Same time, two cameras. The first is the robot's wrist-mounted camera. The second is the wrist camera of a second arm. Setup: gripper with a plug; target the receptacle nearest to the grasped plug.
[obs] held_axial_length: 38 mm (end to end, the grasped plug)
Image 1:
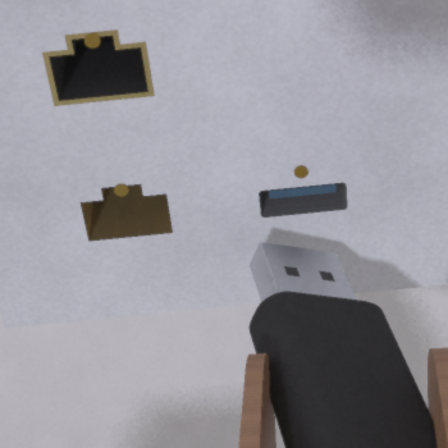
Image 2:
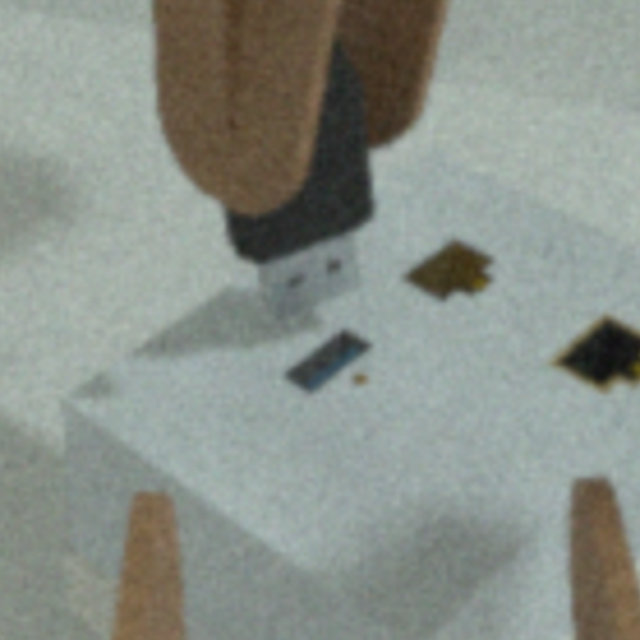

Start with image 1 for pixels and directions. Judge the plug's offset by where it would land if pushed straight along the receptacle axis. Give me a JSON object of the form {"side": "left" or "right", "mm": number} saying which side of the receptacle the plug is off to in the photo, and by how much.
{"side": "left", "mm": 2.6}

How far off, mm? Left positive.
2.6 mm

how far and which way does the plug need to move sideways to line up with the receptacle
2.6 mm right

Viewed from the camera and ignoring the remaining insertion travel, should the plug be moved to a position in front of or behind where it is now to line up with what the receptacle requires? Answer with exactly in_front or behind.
in_front

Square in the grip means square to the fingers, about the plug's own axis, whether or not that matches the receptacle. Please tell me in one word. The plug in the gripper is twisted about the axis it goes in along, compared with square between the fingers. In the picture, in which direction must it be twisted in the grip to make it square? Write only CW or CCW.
CCW

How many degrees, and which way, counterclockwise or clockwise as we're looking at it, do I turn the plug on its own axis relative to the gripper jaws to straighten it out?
26 degrees counterclockwise

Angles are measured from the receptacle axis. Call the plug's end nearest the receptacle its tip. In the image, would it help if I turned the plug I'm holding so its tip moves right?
Yes

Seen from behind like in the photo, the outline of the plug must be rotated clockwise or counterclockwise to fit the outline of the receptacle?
counterclockwise

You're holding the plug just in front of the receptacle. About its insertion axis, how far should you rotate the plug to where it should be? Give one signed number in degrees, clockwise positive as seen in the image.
-26°
